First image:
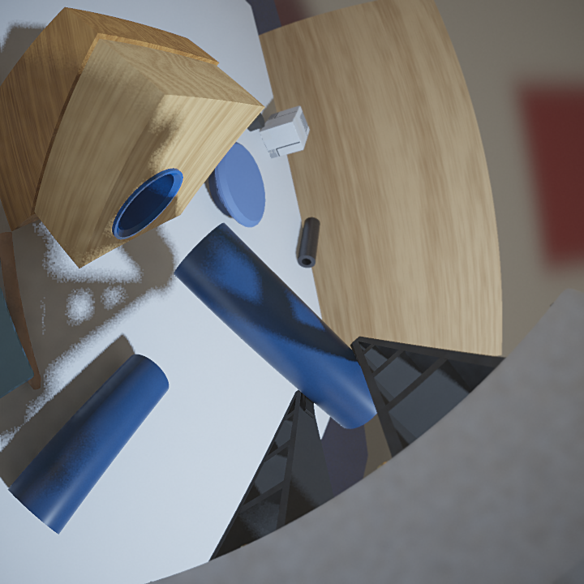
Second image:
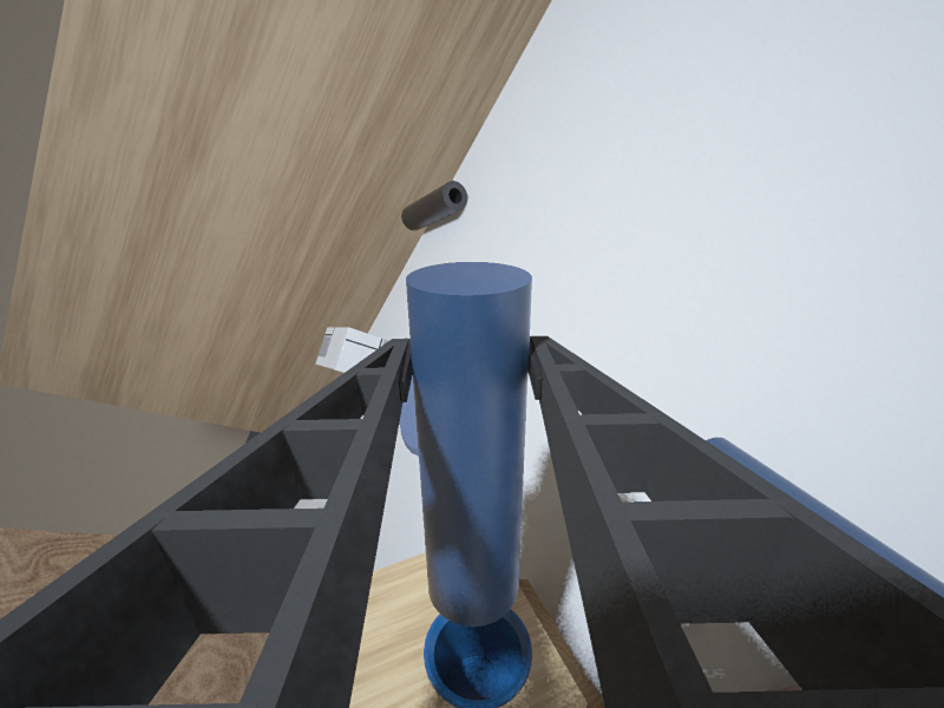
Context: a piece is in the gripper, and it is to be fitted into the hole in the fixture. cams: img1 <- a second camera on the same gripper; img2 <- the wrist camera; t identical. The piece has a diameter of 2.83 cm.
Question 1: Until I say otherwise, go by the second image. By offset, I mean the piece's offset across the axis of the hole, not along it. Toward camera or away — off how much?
4.6 mm away from the camera.

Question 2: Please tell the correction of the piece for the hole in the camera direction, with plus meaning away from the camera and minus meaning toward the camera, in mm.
-4.6 mm

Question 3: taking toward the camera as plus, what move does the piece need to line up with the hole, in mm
+4.6 mm

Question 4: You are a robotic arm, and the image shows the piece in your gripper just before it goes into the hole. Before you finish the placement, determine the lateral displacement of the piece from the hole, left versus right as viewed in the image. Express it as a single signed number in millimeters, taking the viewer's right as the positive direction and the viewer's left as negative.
-1.1 mm

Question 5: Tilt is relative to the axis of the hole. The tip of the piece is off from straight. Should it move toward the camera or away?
away
